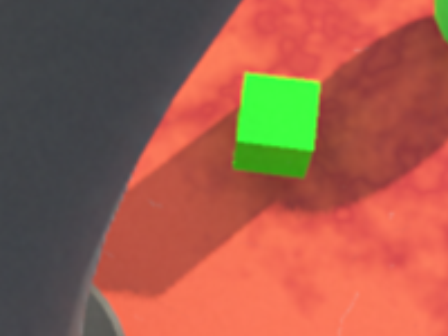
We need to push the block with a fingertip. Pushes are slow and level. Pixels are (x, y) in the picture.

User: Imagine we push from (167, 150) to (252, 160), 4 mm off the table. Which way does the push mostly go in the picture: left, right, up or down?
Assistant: right

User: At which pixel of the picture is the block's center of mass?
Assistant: (275, 126)

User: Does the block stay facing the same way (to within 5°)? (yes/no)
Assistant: no
